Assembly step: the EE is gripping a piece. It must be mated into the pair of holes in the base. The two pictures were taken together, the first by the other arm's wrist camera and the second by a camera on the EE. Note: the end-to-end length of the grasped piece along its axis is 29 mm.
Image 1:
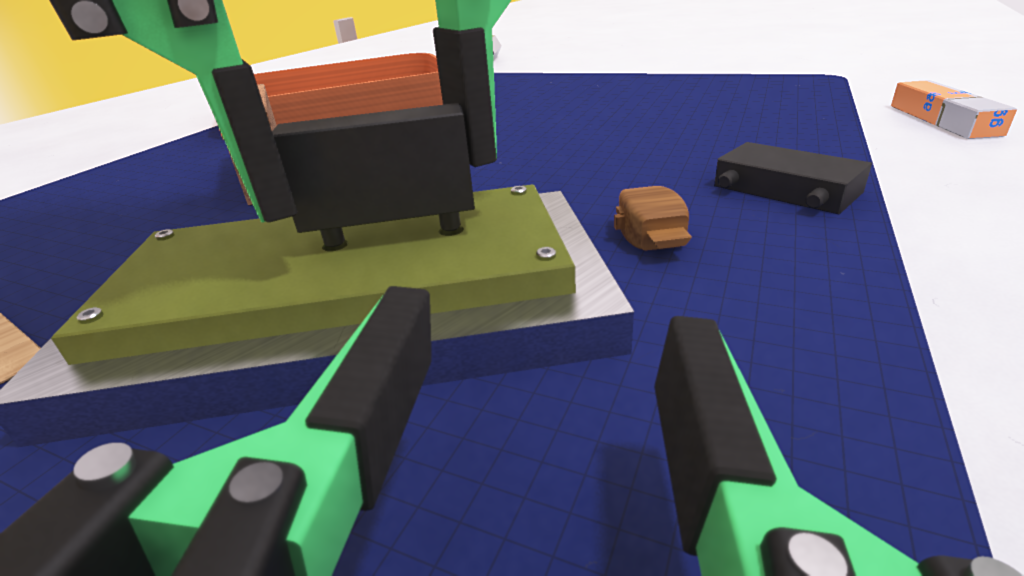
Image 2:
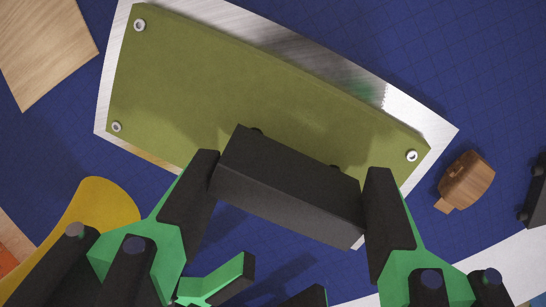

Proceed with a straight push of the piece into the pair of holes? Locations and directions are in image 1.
Yes. It's lined up and straight, so slide it straight in.
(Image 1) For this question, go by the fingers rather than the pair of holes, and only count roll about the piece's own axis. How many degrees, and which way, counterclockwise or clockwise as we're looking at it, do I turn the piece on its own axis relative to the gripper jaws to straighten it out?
22 degrees counterclockwise
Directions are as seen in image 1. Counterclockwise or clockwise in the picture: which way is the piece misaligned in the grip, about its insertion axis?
clockwise
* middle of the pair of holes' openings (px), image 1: (393, 237)
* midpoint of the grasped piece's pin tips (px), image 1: (393, 235)
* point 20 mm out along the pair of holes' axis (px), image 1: (377, 161)
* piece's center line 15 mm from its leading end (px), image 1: (381, 179)
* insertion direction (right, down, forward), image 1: [0.08, 0.84, 0.53]
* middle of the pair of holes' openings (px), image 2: (294, 154)
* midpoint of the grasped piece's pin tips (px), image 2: (294, 154)
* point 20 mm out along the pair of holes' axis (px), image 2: (290, 191)
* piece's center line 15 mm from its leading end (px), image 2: (291, 180)
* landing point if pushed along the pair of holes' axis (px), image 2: (294, 154)
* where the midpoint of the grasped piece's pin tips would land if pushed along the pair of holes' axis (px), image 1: (393, 237)
